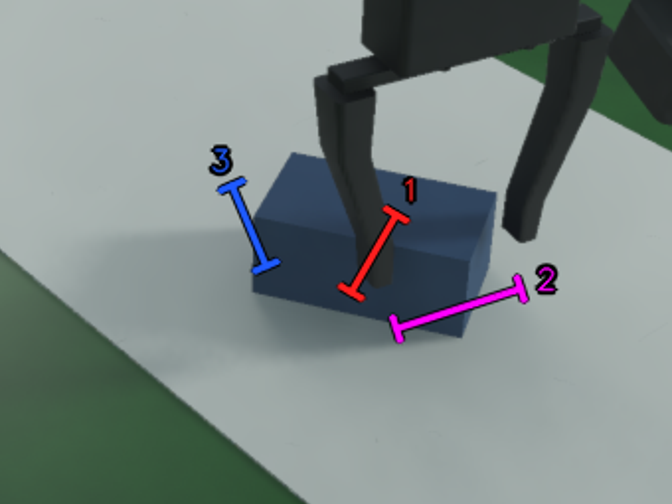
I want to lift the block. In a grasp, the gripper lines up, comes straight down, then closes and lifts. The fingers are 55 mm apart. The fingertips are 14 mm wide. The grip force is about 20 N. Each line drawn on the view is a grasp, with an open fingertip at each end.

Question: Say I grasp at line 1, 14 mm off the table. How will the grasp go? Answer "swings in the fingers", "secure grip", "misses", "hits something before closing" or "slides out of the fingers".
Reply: secure grip
